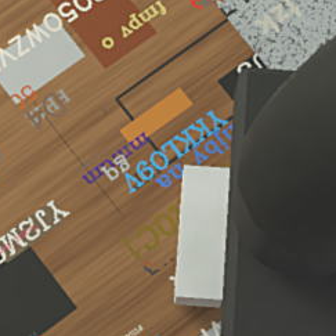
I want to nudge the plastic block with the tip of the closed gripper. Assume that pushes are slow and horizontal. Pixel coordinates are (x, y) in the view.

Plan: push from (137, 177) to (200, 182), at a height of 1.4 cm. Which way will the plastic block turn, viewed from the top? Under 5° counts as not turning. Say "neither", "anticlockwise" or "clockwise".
clockwise
